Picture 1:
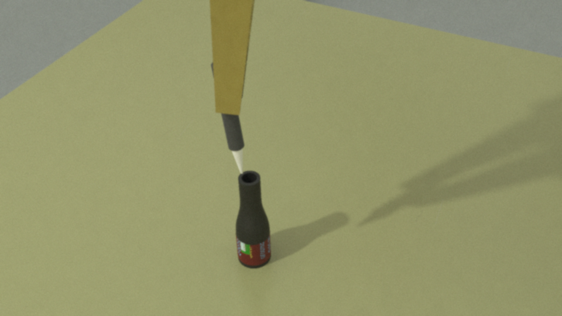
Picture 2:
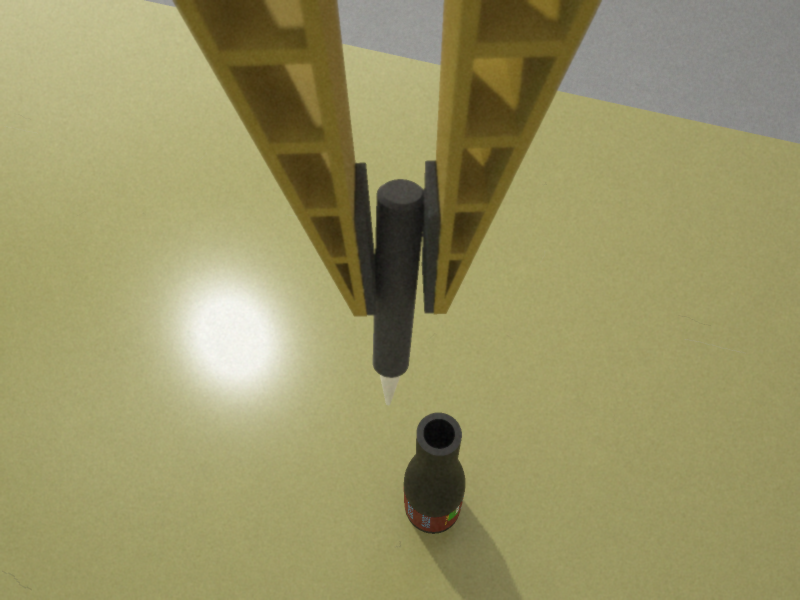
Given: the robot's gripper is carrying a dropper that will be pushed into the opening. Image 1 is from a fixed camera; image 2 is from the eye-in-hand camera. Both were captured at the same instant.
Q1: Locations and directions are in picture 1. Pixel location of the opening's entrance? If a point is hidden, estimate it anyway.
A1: [249, 177]
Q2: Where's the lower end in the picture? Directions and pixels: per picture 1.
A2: [241, 172]
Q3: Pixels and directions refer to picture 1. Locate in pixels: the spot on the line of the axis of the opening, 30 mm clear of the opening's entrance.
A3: [247, 145]
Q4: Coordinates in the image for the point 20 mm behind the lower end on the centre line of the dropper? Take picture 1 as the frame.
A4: [237, 149]
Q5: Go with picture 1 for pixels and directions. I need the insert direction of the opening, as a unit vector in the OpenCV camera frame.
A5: [0.02, 0.76, 0.65]
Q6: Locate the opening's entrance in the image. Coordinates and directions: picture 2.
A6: [439, 433]
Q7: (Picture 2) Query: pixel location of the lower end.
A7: [388, 403]
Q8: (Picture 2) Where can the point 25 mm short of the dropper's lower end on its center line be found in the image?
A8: [391, 357]
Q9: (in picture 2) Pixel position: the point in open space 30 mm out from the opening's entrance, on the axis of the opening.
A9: [442, 395]
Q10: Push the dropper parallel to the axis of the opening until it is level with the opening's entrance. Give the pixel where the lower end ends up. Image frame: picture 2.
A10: [390, 428]
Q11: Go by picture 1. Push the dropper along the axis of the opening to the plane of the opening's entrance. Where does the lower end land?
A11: [243, 194]
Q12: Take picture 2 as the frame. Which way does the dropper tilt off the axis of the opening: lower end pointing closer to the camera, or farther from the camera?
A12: closer
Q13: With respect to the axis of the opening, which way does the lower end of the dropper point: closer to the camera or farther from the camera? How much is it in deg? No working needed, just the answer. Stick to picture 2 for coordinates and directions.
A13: 7° closer
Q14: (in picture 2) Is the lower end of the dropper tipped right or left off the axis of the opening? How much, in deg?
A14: 4° left
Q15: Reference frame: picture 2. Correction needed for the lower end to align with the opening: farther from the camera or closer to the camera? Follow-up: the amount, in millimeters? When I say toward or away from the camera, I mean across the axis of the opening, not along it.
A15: 1.8 mm closer
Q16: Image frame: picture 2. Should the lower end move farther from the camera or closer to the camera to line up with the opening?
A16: closer
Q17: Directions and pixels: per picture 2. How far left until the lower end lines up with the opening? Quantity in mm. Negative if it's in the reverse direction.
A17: -17.4
